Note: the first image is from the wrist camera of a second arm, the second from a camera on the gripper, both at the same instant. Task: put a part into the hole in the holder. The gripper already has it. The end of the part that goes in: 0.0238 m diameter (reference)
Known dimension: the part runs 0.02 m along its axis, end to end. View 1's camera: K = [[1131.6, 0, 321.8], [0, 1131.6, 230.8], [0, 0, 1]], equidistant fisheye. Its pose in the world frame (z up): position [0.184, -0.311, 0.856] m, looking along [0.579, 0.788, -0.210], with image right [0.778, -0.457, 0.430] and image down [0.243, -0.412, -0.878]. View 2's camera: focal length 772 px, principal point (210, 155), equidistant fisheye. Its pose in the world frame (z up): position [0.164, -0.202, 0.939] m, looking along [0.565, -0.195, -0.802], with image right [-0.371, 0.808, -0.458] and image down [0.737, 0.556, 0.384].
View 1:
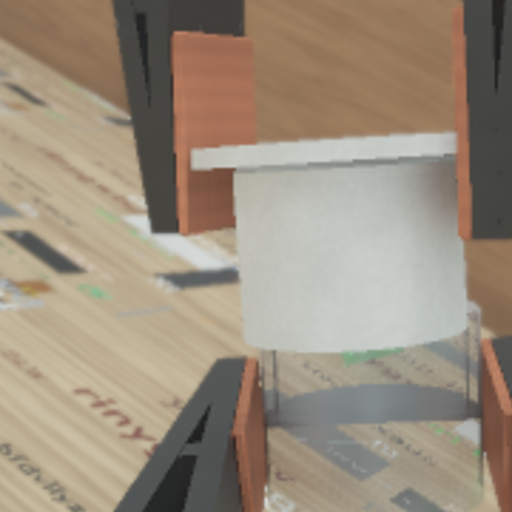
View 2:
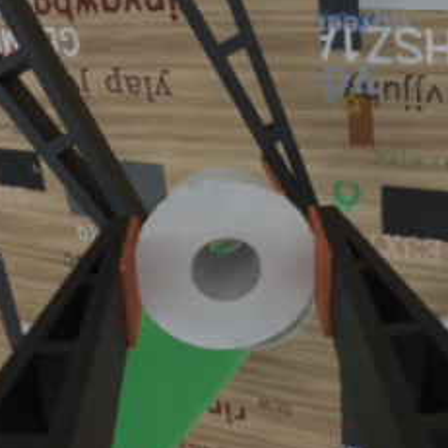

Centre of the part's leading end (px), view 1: (355, 331)
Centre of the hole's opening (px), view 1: (368, 309)
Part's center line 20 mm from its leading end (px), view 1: (344, 143)
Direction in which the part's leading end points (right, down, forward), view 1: [0.06, 1.00, 0.07]
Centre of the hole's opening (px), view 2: (254, 295)
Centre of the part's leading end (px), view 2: (220, 224)
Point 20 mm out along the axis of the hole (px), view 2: (262, 346)
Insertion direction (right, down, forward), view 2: [-0.02, -0.30, 0.95]
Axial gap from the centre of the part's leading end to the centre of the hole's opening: 0 mm
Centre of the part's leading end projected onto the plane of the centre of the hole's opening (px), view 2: (220, 224)
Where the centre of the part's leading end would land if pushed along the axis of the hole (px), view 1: (355, 335)
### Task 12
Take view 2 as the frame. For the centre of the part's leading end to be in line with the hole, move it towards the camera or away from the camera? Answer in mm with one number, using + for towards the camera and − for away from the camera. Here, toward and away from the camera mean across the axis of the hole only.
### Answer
-17
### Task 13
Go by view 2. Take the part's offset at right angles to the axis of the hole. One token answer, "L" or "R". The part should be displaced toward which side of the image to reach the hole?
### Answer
R
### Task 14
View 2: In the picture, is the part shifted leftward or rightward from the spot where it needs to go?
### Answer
It's shifted leftward.
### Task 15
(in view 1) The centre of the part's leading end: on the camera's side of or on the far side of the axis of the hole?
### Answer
Camera's side
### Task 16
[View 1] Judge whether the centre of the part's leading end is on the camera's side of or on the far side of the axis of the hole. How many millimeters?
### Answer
Camera's side, 17 mm
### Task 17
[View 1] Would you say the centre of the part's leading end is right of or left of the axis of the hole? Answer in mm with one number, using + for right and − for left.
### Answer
-2
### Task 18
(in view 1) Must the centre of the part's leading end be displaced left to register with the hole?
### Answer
No
